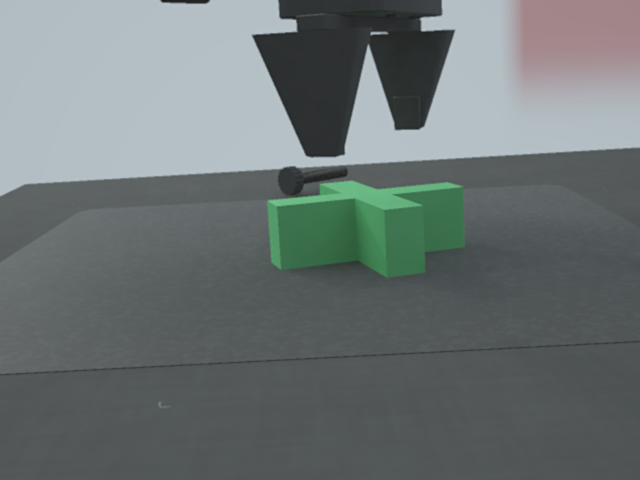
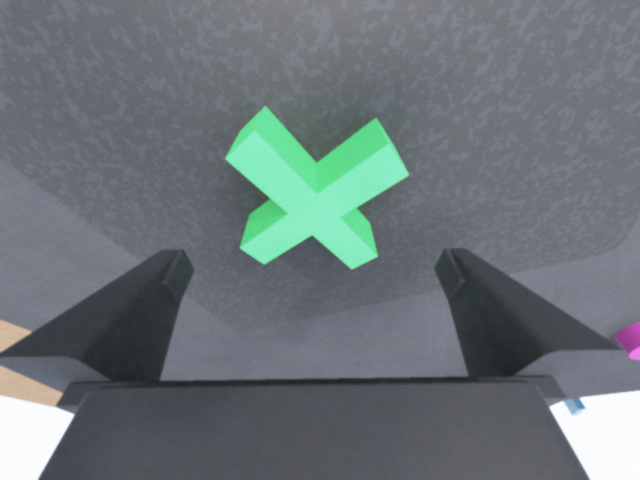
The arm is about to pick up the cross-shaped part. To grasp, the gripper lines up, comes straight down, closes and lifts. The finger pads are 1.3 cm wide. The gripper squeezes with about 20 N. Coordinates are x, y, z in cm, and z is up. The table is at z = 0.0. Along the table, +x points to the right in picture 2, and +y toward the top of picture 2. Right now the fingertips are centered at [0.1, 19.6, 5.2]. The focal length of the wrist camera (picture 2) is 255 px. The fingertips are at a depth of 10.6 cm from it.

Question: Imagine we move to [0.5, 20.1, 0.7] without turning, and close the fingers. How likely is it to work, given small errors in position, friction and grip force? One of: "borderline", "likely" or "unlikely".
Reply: likely
